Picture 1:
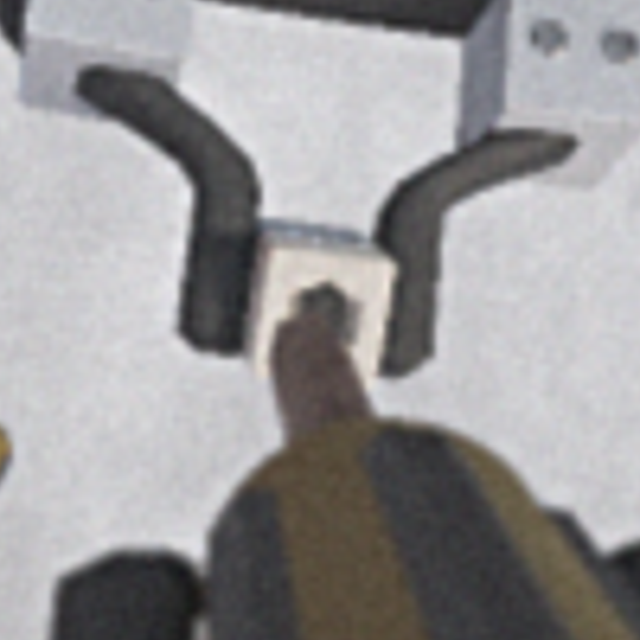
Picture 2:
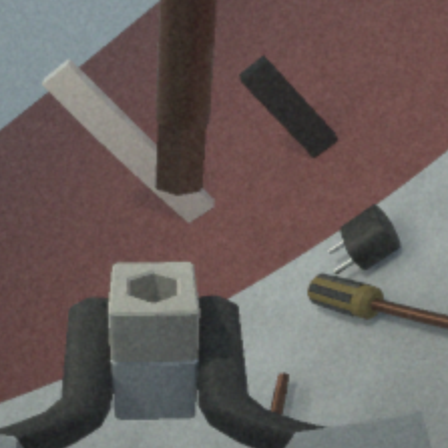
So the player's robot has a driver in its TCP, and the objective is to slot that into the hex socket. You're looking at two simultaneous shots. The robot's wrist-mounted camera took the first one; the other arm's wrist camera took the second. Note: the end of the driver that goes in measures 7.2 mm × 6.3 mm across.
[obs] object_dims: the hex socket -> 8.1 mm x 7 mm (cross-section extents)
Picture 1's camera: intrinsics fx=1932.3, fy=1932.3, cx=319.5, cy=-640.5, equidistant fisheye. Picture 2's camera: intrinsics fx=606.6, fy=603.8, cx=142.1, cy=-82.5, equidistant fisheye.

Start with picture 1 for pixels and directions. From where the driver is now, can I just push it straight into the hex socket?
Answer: Not yet. Tilt the driver's back end 3 deg to the right, pivoting on its tip. Roll it 4 deg anticlockwise, as seen from its back end. Move the driver 3.6 mm to the right and 0.5 mm toward the bottom of the picture. Then push it straight in.
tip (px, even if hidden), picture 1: [304, 347]
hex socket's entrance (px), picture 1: [321, 318]
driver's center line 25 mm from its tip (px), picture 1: [323, 406]
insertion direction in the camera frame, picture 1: [-0.12, 0.30, 0.95]
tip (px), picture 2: [178, 186]
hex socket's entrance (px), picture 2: [153, 285]
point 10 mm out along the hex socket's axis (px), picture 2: [152, 230]
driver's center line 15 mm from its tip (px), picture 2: [184, 83]
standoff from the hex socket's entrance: 17.1 mm
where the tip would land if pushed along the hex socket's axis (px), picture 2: [178, 285]
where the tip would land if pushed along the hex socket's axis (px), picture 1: [285, 314]
